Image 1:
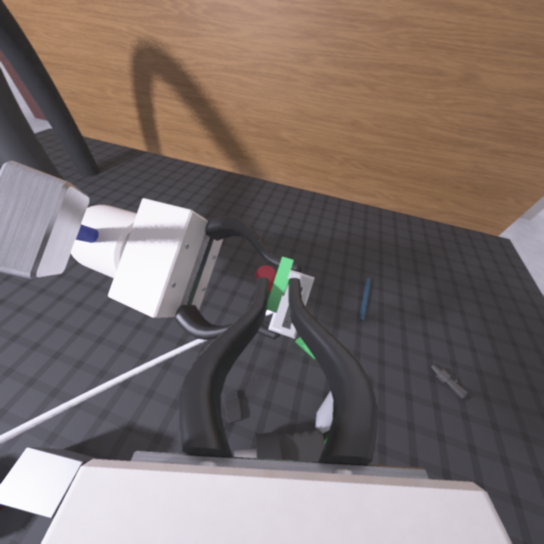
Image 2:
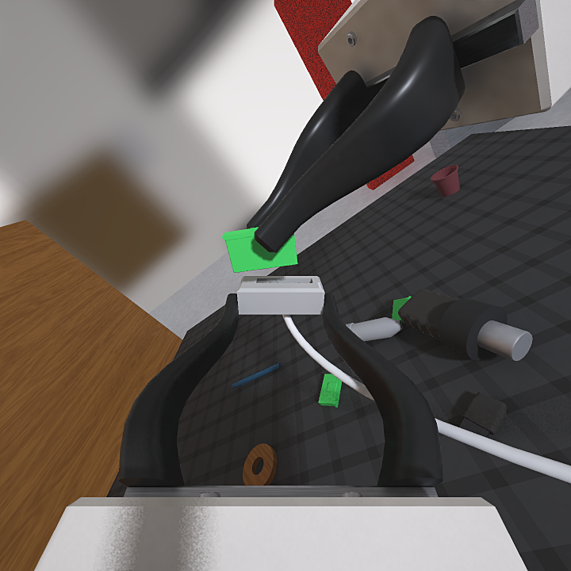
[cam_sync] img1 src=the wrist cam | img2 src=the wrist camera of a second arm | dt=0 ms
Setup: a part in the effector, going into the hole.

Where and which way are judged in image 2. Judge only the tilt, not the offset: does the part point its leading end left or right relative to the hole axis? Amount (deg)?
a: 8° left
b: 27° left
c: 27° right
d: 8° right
d
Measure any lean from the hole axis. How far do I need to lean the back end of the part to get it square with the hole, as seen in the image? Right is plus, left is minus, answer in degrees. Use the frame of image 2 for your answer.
8°
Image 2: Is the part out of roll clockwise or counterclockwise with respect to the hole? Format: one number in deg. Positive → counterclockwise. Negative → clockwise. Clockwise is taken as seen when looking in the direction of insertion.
+1
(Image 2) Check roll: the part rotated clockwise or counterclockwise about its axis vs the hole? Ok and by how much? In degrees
1° counterclockwise
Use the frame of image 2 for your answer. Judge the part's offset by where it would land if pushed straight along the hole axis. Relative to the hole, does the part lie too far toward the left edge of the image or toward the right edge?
It lies too far toward the left edge.
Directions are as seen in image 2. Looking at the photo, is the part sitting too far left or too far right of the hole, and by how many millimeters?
Too far left, 10.2 mm
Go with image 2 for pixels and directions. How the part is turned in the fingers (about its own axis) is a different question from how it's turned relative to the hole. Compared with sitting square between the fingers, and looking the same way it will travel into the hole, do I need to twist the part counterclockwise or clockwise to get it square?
counterclockwise
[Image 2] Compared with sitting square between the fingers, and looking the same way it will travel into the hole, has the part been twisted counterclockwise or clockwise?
clockwise
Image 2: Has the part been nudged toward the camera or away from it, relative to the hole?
Toward it
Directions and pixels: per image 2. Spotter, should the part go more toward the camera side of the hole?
No
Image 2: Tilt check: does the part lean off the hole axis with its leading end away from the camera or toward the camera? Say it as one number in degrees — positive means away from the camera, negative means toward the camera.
+2
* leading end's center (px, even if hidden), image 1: (279,288)
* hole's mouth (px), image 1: (292,307)
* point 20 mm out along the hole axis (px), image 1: (294,309)
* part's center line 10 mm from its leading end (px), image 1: (279,286)
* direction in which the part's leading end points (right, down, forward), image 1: [0.03, 0.19, 0.98]
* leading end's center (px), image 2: (265,266)
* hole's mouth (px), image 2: (284,280)
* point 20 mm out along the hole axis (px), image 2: (284,247)
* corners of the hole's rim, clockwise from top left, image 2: (257,278), (311,278), (313,283), (256,283)
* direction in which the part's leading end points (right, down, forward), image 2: [0.14, 0.87, 0.46]
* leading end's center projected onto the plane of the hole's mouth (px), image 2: (266,291)
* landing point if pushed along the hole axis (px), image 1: (279,288)
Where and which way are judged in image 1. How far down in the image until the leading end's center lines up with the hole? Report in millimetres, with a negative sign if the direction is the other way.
+13.8
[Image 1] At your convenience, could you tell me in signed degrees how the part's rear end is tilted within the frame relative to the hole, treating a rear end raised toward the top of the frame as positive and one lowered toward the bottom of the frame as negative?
+8°
